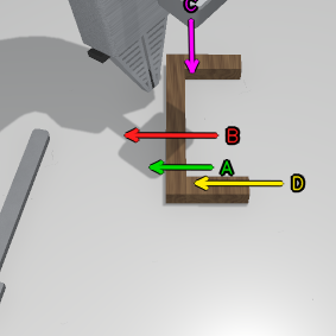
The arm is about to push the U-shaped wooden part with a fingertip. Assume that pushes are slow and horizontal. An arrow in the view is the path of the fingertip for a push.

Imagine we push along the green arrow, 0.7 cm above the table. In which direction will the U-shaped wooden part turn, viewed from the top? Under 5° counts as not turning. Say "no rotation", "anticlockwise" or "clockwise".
clockwise
